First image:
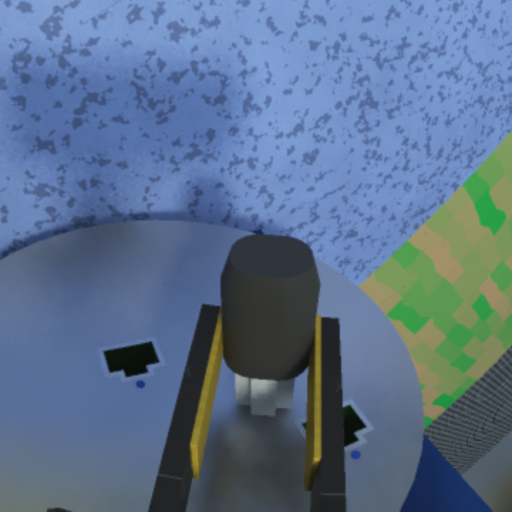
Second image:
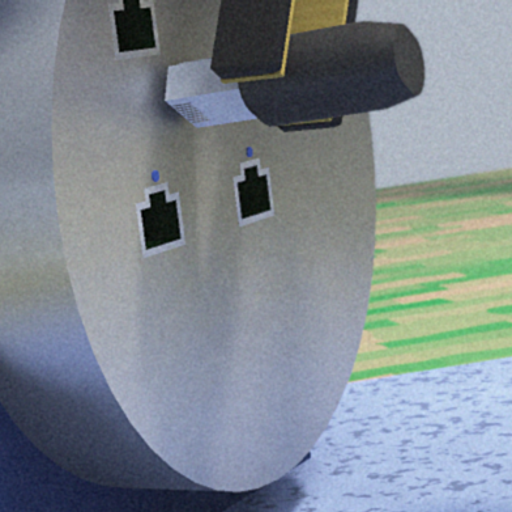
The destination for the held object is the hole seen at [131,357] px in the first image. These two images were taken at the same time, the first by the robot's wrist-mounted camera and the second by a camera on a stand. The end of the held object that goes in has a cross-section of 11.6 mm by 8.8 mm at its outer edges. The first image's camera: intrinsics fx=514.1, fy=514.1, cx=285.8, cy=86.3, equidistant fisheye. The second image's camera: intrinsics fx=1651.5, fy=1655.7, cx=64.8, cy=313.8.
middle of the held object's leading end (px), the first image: [264, 394]
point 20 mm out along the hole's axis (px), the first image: [121, 297]
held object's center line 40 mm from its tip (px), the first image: [271, 266]
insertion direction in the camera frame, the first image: [-0.08, 0.93, 0.35]
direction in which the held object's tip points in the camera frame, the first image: [-0.05, 0.92, 0.40]
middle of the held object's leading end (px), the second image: [181, 97]
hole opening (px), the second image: [254, 196]
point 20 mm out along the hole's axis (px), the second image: [349, 188]
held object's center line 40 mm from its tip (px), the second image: [395, 62]
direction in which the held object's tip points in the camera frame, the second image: [-0.84, 0.07, 0.54]
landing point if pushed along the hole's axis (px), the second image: [174, 98]
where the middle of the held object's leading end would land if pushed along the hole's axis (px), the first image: [264, 398]
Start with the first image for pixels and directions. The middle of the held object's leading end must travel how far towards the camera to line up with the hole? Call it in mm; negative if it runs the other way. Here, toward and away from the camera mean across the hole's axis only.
-13.0
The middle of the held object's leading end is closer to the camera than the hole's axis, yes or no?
yes
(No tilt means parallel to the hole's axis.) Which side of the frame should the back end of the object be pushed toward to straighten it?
Right
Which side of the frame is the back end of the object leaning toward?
Left
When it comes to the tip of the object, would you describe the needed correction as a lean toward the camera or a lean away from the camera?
Toward
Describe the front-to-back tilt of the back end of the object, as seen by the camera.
Leaning toward the camera
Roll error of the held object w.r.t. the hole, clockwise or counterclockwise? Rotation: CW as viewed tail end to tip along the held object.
clockwise
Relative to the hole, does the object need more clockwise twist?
No.
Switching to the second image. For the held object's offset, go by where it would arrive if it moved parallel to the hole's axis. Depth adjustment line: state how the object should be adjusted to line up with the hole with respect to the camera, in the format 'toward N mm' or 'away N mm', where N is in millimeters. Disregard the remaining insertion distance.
away 25.6 mm
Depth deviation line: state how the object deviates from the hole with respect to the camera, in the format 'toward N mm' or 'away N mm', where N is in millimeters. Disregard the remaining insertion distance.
toward 25.6 mm
